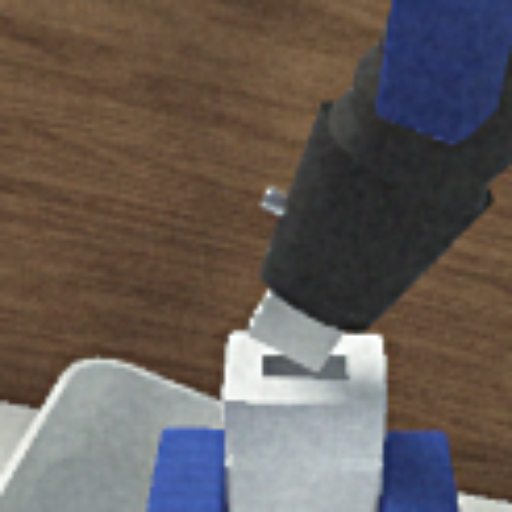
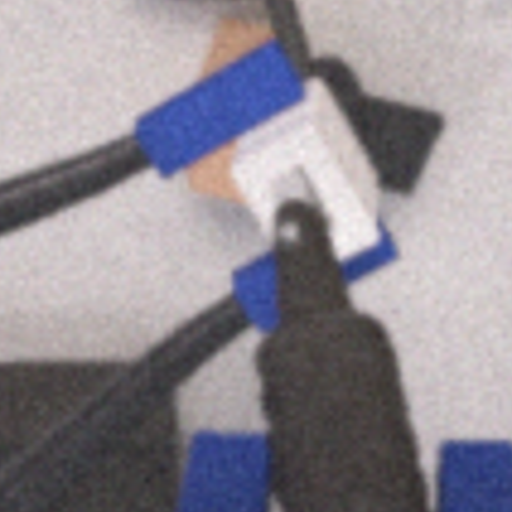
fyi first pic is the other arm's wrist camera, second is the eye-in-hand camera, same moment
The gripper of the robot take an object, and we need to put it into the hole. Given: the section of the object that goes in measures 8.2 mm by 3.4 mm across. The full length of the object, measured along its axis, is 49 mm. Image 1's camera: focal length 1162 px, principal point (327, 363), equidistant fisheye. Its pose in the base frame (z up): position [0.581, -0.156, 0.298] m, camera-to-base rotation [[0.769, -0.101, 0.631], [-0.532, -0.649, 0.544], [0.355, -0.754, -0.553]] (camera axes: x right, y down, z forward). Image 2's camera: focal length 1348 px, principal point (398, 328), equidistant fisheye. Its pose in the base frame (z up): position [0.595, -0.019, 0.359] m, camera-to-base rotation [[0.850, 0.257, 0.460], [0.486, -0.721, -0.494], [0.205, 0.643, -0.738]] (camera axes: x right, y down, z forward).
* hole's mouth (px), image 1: (305, 366)
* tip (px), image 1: (284, 345)
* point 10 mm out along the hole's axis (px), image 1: (306, 285)
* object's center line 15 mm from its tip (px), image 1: (354, 236)
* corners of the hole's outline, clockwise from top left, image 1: (263, 354), (347, 355), (348, 379), (261, 378)
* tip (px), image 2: (295, 196)
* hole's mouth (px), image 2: (304, 204)
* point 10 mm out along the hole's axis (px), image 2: (301, 233)
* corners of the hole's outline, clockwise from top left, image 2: (271, 180), (300, 165), (337, 227), (308, 242)
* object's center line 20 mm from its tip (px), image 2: (320, 325)
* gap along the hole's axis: 3 mm
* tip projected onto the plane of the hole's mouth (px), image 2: (296, 188)
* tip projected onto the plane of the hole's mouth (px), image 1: (284, 365)
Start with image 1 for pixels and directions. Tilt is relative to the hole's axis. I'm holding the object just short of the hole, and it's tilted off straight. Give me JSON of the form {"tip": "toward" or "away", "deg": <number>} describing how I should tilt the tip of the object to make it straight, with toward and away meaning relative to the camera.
{"tip": "toward", "deg": 4}
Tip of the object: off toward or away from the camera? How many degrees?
Away, 4°
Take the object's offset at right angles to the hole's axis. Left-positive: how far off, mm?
2 mm
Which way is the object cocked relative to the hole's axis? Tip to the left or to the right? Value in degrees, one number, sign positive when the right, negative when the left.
-26
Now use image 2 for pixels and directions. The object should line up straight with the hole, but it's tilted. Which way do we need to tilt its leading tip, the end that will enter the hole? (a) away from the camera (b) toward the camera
a
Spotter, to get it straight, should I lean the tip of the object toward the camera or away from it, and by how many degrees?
Away from the camera, 23°
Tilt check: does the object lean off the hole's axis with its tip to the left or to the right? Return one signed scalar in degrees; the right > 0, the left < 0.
-13
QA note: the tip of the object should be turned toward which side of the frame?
Right
